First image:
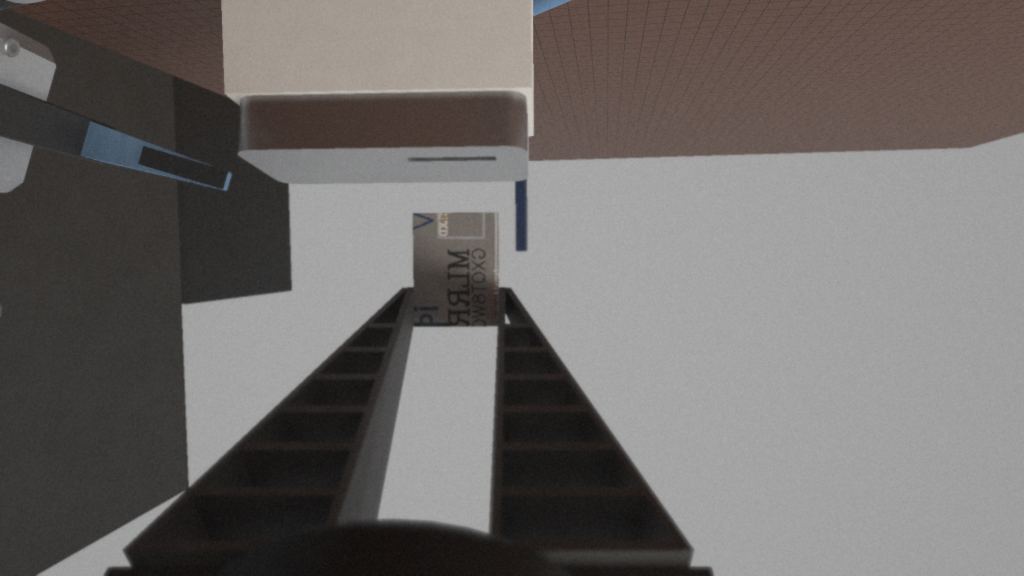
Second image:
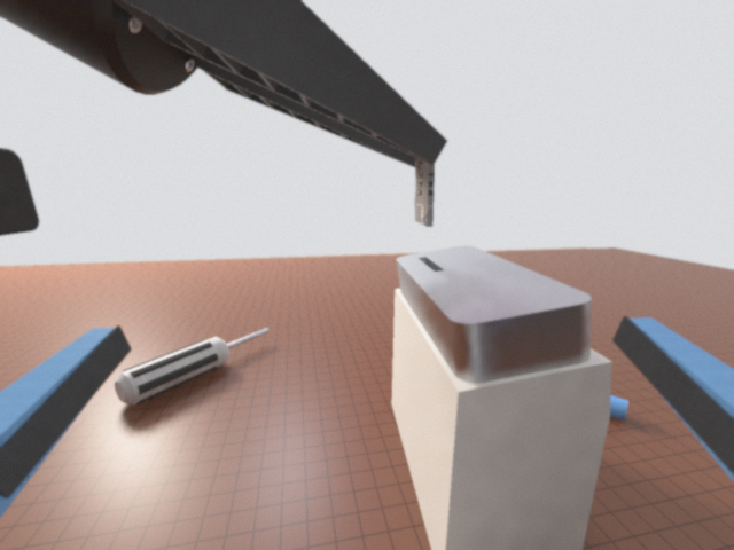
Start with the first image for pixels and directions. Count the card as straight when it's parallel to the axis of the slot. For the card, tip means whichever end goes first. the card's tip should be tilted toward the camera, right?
no
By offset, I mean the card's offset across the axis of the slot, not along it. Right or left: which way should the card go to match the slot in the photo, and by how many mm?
Left, 1.3 mm
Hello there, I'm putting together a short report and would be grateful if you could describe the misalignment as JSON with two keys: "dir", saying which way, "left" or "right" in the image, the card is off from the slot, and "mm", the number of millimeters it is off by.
{"dir": "right", "mm": 1.3}
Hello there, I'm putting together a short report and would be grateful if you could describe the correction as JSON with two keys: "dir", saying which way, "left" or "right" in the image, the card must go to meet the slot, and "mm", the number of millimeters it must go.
{"dir": "left", "mm": 1.3}
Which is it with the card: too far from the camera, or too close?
Too close to the camera, 0.8 mm.
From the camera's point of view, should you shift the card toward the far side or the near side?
The far side
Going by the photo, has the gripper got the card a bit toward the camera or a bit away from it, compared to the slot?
A bit toward the camera, 0.8 mm.
